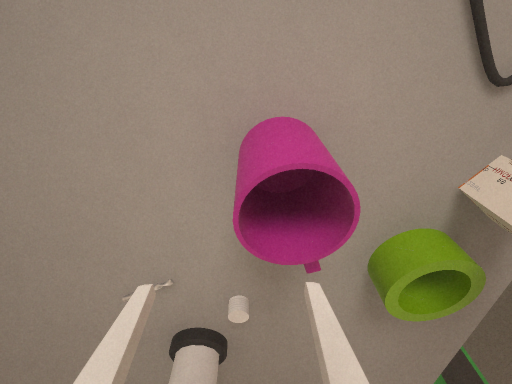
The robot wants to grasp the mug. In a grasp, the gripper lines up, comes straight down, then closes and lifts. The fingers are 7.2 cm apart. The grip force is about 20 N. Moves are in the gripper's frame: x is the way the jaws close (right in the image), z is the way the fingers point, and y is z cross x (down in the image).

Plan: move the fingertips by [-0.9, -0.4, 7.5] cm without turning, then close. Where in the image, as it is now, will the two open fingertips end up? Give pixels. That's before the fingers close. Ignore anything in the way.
[174, 197] and [273, 196]

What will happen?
It's held firmly, and lifts cleanly.

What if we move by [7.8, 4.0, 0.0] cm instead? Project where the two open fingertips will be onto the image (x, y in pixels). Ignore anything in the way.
[307, 332] and [432, 330]

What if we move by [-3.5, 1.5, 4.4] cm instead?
[126, 247] and [236, 245]

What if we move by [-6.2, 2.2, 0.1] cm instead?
[44, 315] and [183, 313]

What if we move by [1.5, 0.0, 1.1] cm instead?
[190, 269] and [329, 267]

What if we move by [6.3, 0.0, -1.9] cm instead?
[292, 325] and [461, 322]

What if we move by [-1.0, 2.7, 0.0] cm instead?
[146, 322] and [281, 319]

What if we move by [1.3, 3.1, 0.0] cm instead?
[190, 325] and [322, 323]

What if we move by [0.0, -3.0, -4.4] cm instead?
[75, 357] and [348, 351]
